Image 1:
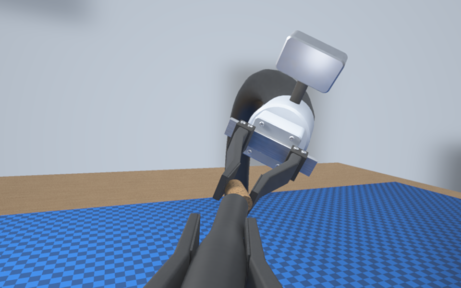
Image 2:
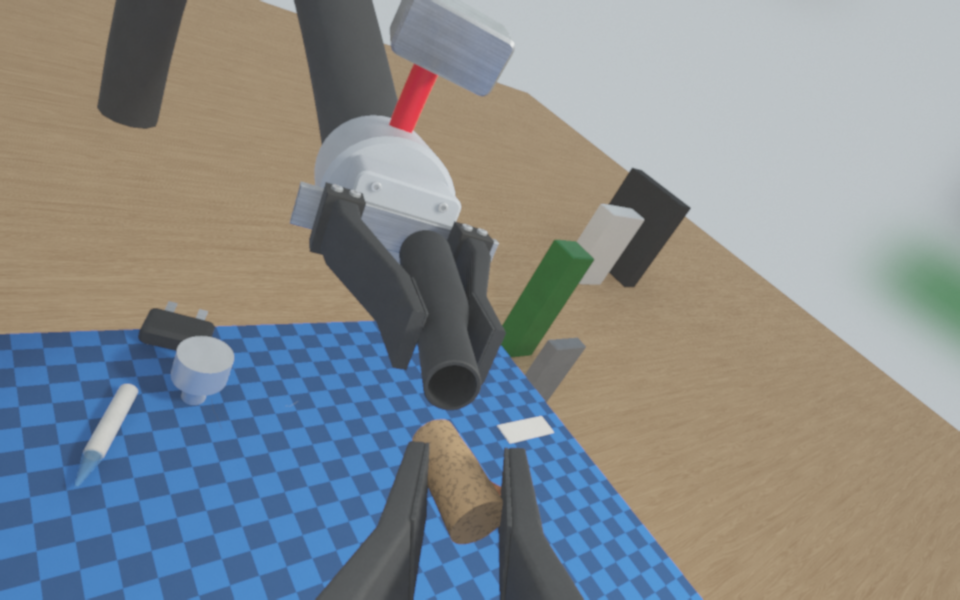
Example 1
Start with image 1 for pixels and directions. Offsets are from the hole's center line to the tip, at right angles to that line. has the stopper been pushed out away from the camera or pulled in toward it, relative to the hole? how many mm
pushed out away from the camera, 6.1 mm

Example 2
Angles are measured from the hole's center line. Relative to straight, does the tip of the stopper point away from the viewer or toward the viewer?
toward

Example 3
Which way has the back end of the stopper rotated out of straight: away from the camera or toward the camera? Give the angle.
Away from the camera, 8.0°

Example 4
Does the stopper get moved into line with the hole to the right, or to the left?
left

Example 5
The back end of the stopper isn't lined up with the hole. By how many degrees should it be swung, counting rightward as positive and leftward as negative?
+20.2°

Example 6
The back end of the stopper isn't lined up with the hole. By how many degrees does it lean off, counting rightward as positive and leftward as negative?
-20.2°

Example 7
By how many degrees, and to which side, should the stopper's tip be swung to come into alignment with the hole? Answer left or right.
20.2 degrees, left
